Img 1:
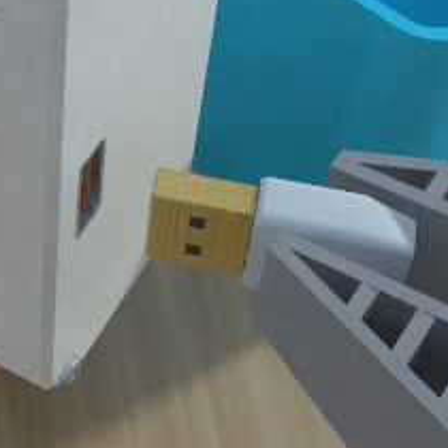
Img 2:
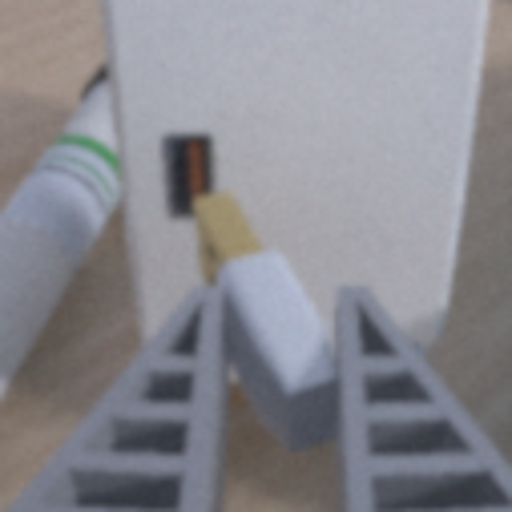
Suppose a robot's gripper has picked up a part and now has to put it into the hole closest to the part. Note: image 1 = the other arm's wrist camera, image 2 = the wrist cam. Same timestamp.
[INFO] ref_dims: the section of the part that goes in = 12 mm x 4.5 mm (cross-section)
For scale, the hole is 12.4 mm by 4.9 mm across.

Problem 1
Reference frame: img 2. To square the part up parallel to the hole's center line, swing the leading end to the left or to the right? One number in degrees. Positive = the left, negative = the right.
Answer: -17

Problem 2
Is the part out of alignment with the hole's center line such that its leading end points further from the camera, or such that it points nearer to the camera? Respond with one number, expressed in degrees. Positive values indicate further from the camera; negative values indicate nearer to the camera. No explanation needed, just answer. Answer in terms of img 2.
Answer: 1

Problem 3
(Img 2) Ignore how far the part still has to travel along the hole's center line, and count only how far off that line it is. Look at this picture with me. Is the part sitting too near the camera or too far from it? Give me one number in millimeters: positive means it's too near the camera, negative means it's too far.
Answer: -2.7 mm
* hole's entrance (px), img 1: (90, 188)
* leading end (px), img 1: (150, 212)
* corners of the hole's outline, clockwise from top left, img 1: (102, 141), (97, 207), (78, 234), (82, 168)
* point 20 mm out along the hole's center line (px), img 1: (245, 261)
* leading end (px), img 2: (214, 231)
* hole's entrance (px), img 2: (189, 177)
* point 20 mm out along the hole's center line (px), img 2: (192, 295)
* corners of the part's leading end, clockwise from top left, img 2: (192, 197), (229, 188), (233, 262), (199, 272)
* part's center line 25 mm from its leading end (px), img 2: (295, 383)
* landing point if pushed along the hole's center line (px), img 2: (212, 194)
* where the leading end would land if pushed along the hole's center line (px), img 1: (99, 188)
